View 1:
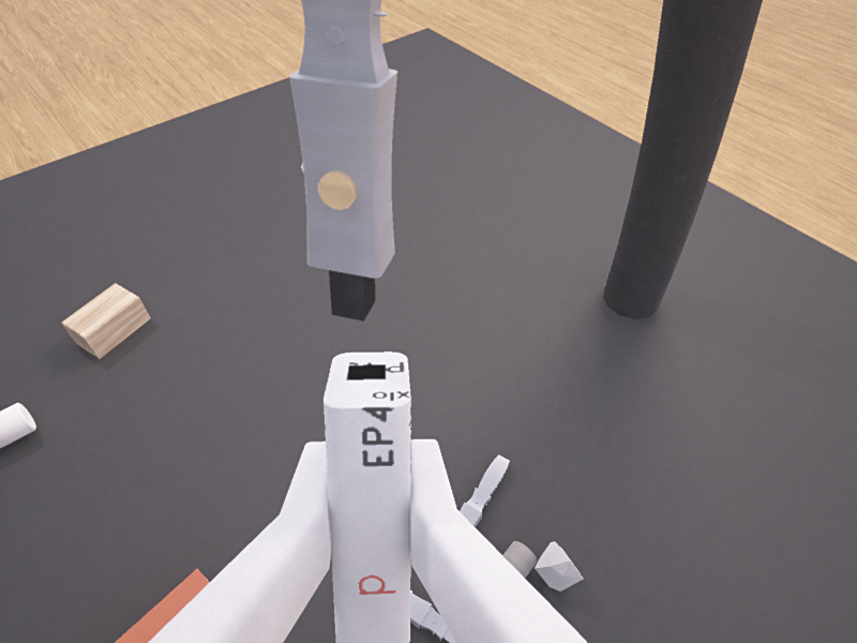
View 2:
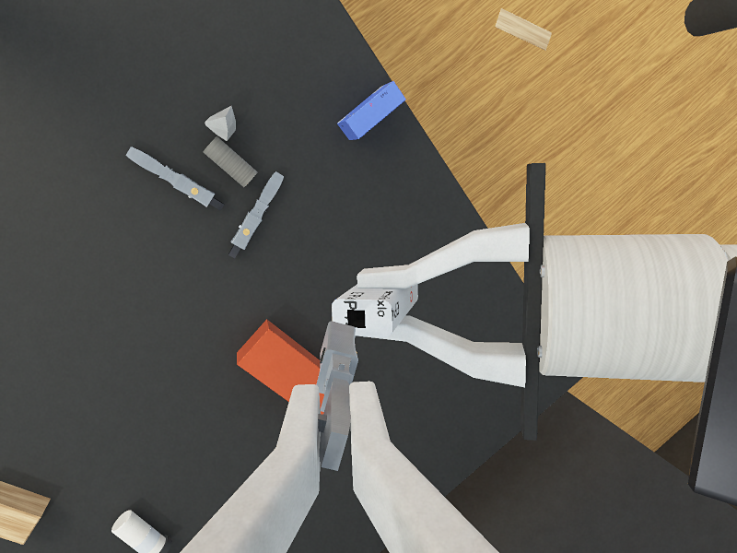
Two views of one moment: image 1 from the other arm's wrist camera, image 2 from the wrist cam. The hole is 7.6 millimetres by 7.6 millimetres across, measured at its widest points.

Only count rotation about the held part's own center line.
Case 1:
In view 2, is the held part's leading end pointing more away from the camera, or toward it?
away

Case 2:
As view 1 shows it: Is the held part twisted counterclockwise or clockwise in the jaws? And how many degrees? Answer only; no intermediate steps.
clockwise, 17 degrees
